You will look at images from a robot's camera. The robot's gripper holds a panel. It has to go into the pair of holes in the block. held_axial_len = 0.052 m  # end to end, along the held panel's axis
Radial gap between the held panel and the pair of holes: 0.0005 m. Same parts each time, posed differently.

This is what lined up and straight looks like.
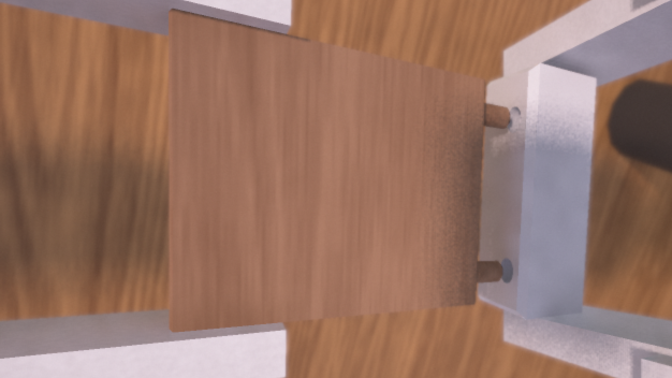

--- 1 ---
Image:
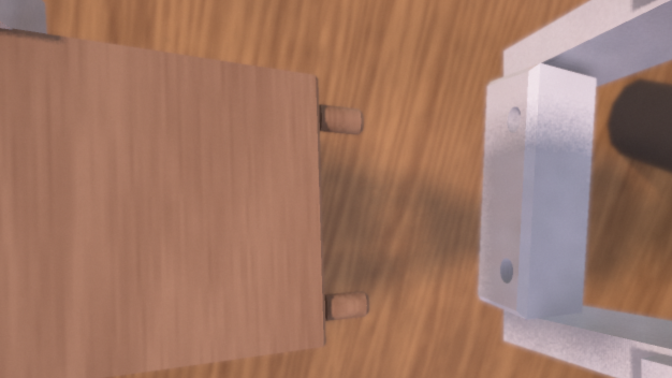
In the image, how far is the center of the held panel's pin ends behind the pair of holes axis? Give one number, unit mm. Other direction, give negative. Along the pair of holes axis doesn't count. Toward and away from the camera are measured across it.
+0.4
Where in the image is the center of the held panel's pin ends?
[364, 212]
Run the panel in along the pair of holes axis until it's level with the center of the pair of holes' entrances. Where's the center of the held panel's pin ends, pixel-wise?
[508, 217]

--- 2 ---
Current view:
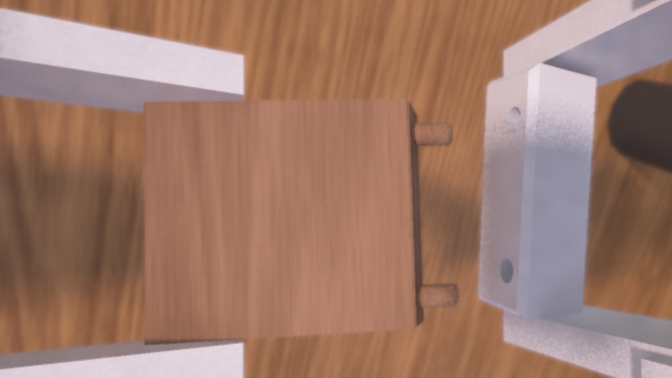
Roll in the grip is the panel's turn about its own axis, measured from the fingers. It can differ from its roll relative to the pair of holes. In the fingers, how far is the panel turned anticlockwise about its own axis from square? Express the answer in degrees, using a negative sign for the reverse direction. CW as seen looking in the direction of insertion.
-0.2
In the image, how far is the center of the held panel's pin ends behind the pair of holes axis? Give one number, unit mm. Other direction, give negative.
+0.4
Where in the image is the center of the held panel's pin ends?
[454, 213]
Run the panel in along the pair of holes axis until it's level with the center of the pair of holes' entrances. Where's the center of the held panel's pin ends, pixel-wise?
[508, 215]

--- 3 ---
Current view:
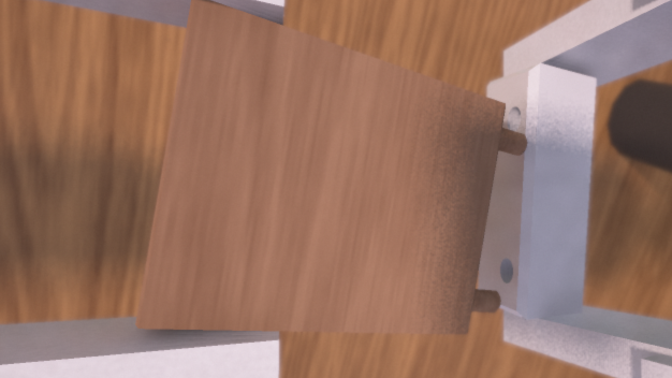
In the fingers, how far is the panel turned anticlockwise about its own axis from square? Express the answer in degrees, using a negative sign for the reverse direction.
+0.1
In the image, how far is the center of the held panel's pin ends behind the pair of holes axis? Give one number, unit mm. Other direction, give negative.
-4.4
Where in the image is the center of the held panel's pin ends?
[510, 223]
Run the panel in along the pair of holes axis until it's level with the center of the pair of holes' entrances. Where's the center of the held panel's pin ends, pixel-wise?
[520, 223]

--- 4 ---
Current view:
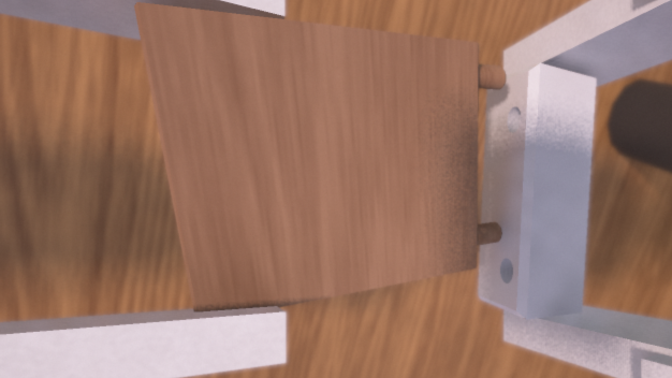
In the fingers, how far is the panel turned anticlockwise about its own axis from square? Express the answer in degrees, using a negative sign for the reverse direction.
-19.4
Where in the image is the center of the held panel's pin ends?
[500, 158]
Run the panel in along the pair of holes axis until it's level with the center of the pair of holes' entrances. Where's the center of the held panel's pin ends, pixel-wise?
[510, 159]

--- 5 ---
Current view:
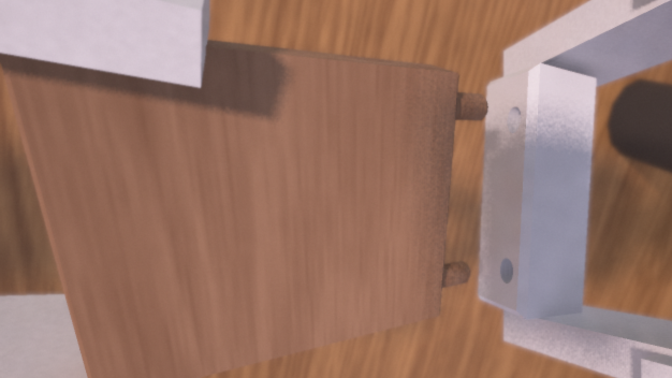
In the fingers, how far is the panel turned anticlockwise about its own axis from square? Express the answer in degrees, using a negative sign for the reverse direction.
+13.3
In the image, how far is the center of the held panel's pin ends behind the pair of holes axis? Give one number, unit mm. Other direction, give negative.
-6.6
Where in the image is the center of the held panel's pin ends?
[474, 195]
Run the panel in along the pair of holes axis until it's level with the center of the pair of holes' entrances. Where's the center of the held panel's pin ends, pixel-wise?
[527, 198]

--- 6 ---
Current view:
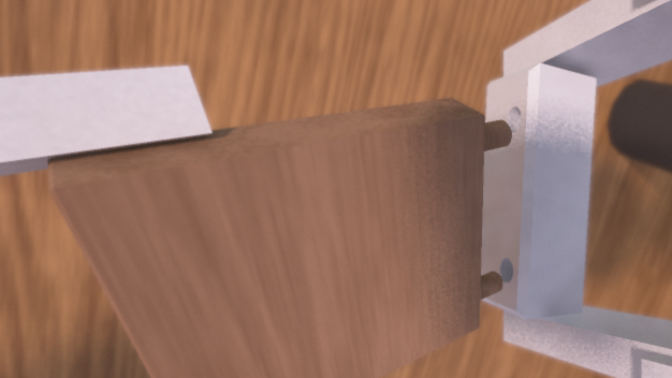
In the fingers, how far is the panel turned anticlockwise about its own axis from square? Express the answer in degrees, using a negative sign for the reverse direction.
-24.4
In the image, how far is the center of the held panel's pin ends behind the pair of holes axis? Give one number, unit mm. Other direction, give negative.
-8.6
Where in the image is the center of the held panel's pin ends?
[501, 213]
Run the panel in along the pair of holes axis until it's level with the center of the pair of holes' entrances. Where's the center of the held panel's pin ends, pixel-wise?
[532, 214]

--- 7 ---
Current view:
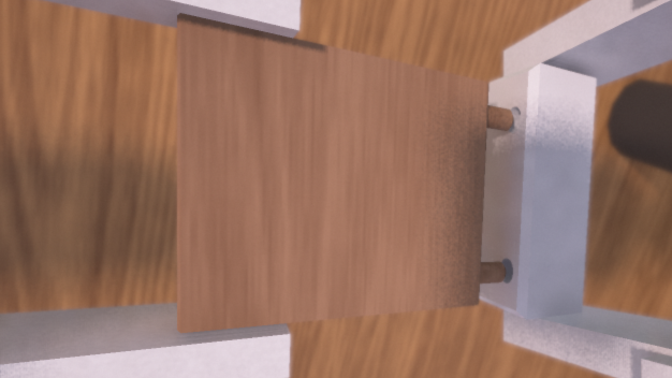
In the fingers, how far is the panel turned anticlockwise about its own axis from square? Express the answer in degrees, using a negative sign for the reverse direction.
+5.4
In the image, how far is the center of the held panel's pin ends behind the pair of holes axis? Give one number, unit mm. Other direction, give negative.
+0.2
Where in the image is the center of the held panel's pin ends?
[505, 197]
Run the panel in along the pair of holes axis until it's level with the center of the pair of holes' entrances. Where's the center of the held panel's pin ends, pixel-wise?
[509, 197]
